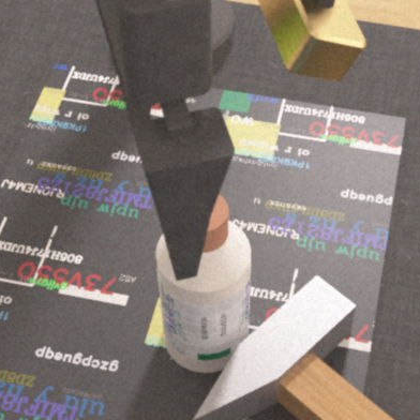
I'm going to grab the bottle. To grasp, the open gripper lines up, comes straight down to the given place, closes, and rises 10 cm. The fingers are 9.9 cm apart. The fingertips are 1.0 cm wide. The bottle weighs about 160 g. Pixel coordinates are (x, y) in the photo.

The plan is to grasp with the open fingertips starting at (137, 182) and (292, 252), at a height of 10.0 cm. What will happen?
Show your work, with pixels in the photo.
Way in: clear.
The fingers overlap it by 2.6 cm from their tips.
They meet a corner or a slope.
That's too steep for friction to hold.
Answer: It slips out as the fingers close.
